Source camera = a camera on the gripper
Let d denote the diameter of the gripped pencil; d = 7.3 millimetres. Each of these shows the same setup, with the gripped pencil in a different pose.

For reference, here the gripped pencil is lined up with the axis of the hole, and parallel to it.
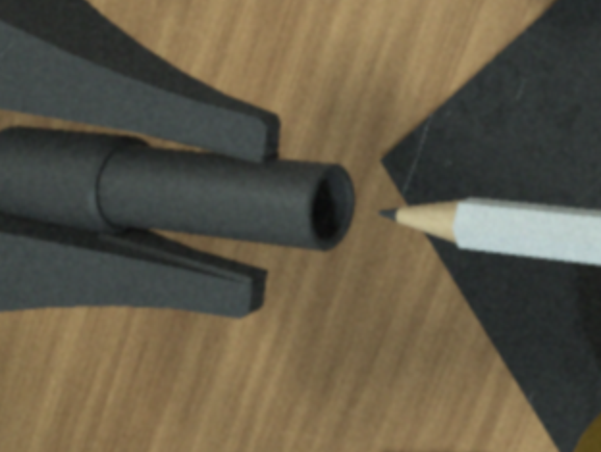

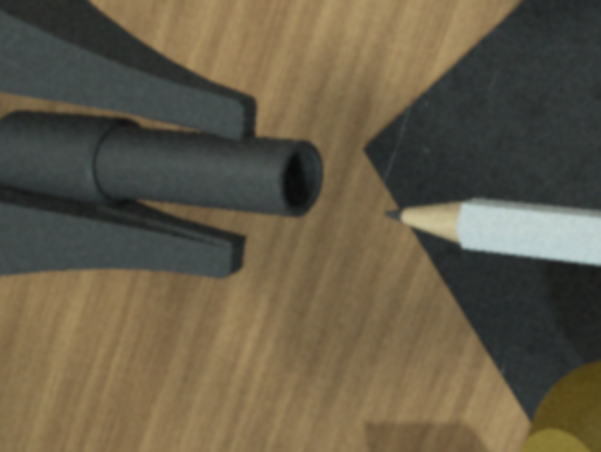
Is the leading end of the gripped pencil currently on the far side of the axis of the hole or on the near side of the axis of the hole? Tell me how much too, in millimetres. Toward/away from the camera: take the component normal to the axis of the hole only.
13 mm to the near side

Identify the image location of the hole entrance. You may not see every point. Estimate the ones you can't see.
[302, 179]

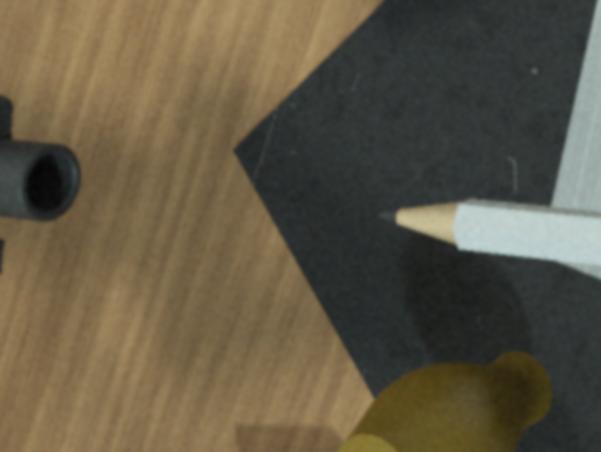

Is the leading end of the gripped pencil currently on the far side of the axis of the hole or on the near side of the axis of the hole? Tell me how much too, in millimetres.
2 mm to the far side

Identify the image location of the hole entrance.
[52, 182]
